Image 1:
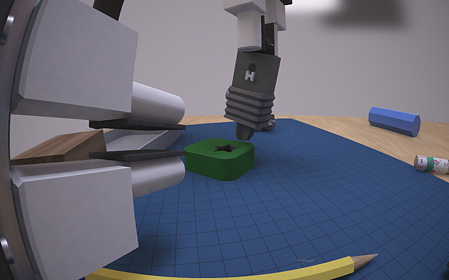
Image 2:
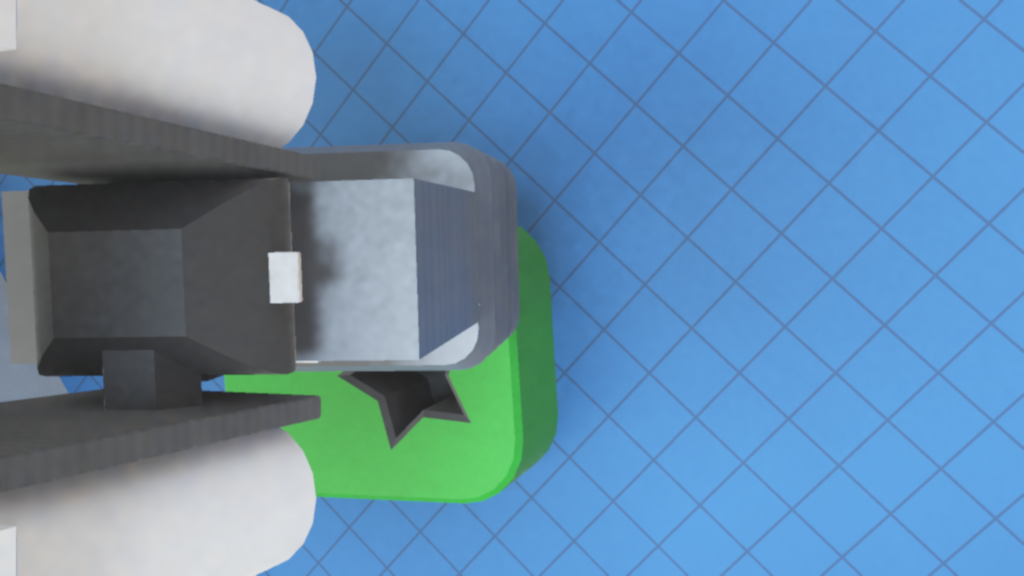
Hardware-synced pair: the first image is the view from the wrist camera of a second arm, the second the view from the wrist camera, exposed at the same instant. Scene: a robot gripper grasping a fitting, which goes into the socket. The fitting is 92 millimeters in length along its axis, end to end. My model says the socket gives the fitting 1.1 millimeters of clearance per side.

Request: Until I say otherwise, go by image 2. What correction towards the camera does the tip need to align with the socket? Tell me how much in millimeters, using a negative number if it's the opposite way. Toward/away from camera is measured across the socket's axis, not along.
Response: -9
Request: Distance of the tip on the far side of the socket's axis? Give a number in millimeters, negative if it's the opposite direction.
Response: -9
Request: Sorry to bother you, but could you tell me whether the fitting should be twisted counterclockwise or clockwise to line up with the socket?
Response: Counterclockwise
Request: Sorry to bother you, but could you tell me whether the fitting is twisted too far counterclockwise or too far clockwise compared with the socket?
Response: Clockwise
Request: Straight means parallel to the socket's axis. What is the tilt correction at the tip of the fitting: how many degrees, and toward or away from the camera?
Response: 13° toward the camera
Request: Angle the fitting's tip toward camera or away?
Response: toward
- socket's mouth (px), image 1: (225, 148)
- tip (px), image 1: (242, 139)
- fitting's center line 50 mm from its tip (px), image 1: (253, 85)
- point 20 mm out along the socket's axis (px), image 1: (224, 125)
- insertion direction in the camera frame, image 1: [0.04, 0.96, 0.26]
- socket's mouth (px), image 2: (407, 375)
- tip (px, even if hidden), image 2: (414, 250)
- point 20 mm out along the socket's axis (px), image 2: (346, 399)
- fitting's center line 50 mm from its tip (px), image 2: (314, 261)
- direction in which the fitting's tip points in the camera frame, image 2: [0.12, -0.06, 0.99]
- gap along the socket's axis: 4 mm
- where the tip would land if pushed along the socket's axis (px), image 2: (423, 249)
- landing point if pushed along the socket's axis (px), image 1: (242, 142)
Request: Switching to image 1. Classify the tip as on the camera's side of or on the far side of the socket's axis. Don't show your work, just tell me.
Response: far side
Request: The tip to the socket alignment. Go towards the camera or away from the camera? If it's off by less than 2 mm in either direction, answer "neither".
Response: towards
